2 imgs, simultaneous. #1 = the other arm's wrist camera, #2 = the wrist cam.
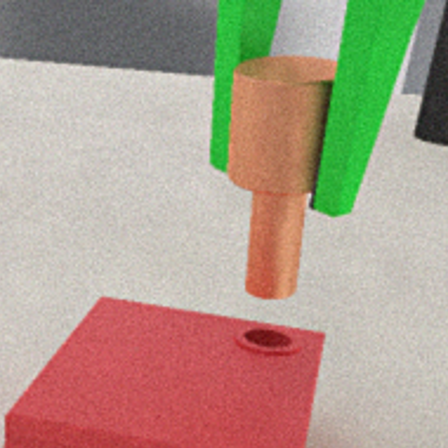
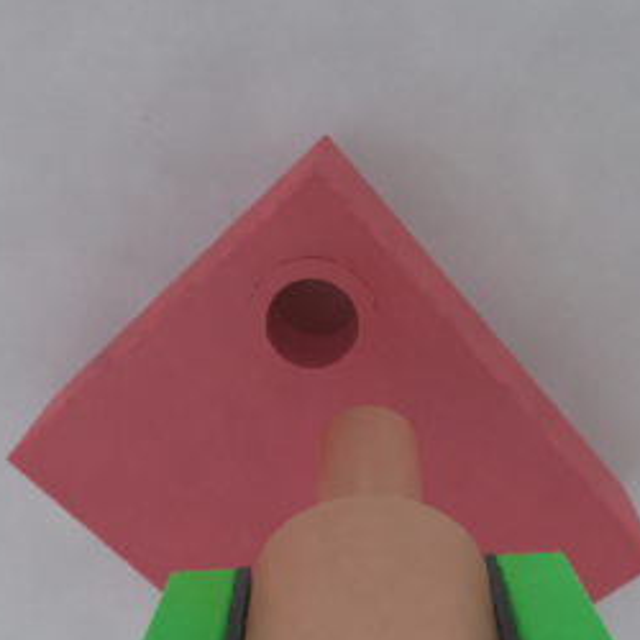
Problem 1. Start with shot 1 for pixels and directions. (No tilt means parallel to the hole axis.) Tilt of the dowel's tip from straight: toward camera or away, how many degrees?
Away, 5.6°
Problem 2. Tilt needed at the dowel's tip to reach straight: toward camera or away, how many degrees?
Toward, 5.6°
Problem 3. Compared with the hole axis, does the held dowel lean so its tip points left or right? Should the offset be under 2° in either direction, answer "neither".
right
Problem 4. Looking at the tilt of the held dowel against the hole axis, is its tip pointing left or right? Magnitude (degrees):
4.4° right
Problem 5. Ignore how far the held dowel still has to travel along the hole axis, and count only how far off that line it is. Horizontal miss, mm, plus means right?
-1.5 mm
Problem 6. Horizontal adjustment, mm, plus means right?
1.5 mm
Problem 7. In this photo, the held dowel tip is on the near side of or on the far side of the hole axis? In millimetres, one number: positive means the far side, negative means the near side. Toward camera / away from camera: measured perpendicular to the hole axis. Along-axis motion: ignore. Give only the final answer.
-12.4
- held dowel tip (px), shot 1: (270, 288)
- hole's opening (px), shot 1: (268, 338)
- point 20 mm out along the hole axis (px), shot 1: (282, 259)
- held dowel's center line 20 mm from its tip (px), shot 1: (278, 201)
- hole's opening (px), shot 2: (312, 324)
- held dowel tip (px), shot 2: (368, 448)
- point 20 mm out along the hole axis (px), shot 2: (301, 381)
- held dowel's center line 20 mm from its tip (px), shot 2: (369, 552)
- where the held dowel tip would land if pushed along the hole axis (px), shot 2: (368, 394)
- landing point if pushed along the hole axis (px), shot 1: (258, 355)
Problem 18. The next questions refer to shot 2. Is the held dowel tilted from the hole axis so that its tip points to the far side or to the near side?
near side
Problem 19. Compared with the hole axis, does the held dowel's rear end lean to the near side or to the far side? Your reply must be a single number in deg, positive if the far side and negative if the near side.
7.0
